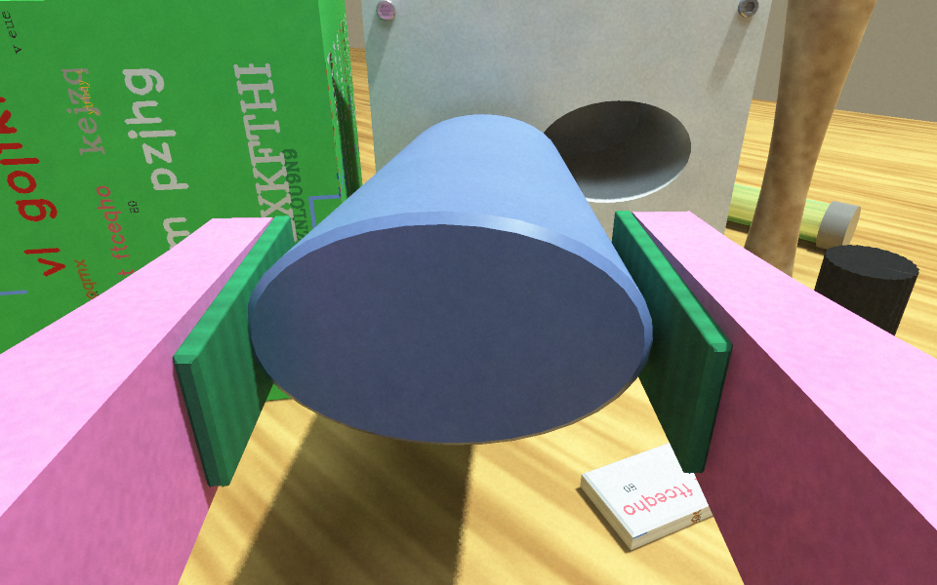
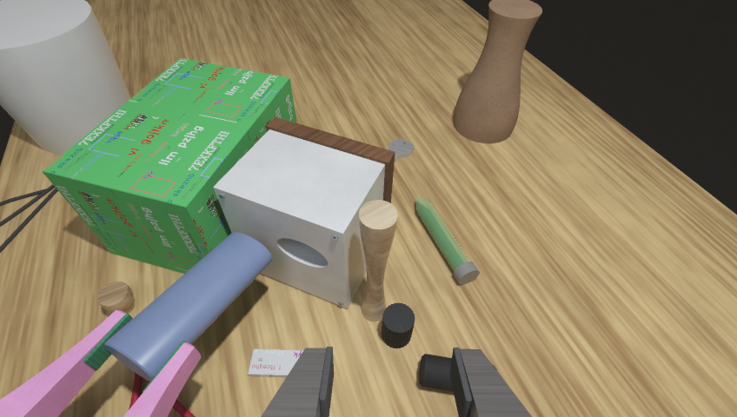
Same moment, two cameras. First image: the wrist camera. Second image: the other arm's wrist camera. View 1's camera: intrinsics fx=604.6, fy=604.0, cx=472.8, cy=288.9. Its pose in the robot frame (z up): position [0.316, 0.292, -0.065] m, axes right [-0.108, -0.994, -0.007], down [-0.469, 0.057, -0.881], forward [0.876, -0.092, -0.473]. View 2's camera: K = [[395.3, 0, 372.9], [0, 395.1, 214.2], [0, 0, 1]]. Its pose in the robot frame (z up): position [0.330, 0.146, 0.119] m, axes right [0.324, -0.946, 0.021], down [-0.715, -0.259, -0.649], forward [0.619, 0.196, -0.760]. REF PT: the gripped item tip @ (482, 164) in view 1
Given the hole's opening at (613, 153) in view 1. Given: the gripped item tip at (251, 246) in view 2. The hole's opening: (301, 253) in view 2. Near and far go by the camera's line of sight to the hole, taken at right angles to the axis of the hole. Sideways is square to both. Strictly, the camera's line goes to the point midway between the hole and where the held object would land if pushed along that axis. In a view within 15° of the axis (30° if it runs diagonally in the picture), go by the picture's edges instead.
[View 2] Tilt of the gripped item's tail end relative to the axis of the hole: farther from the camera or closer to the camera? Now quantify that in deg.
4 degrees closer
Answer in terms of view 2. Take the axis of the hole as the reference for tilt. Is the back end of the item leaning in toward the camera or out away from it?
toward
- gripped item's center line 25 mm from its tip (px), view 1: (478, 184)
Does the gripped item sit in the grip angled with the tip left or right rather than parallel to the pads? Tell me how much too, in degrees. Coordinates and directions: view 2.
5 degrees right
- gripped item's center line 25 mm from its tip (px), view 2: (226, 271)
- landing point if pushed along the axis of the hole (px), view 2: (259, 236)
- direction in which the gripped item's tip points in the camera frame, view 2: [0.46, -0.58, 0.67]
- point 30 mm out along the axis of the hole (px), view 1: (646, 192)
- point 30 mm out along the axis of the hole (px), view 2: (278, 288)
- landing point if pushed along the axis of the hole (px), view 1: (480, 153)
